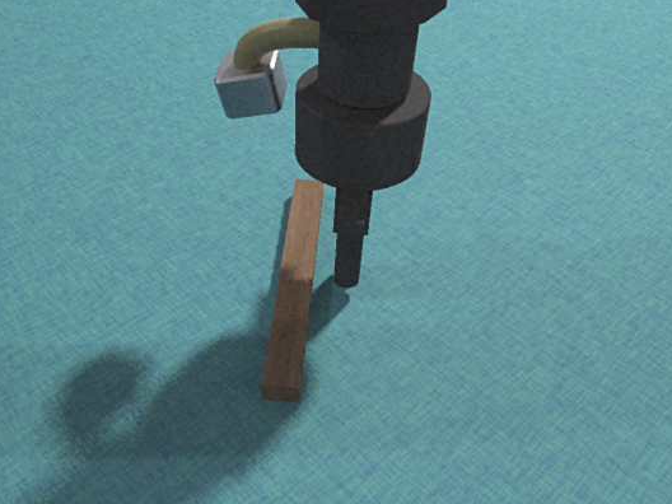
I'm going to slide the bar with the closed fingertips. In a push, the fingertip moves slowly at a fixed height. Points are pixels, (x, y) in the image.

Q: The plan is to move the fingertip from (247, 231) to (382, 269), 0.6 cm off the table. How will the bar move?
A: It slides, and turns clockwise by about 45° (seen from above).

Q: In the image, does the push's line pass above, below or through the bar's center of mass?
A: Above it

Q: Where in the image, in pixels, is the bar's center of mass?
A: (297, 275)

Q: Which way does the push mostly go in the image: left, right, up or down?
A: right
